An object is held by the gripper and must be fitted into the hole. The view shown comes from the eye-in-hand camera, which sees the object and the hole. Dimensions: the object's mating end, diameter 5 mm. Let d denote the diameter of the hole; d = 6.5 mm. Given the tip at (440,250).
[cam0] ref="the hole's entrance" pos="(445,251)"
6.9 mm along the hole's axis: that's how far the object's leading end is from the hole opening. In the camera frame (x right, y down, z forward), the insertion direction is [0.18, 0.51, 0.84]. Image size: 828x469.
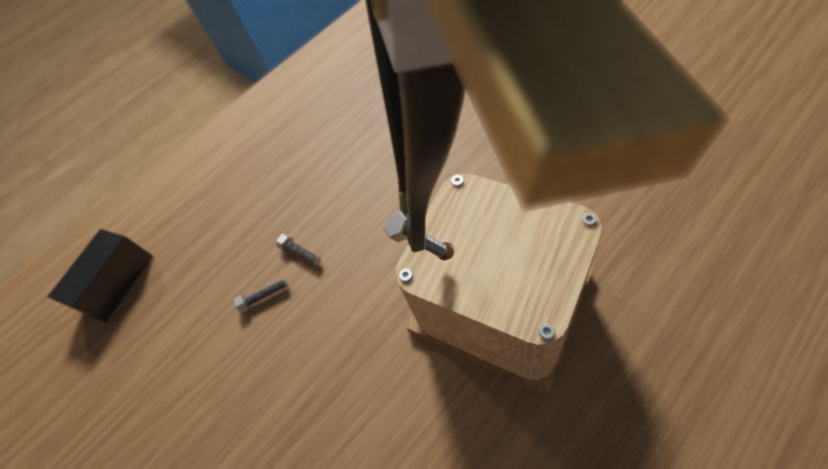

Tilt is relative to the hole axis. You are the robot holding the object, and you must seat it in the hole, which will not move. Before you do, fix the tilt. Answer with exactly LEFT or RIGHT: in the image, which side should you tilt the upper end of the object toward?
RIGHT
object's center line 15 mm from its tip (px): (415,236)
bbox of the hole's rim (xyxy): [436, 243, 454, 259]
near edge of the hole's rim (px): (447,259)
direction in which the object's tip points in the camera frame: [0.59, 0.33, 0.74]
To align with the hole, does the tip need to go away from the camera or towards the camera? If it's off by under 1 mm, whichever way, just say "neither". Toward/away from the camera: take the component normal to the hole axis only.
away
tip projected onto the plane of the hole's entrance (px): (443,259)
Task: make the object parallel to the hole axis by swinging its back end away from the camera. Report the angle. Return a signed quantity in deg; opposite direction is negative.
1.5
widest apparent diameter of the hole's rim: 18 px
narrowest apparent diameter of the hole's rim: 16 px
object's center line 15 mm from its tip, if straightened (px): (434,227)
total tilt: 26.3°
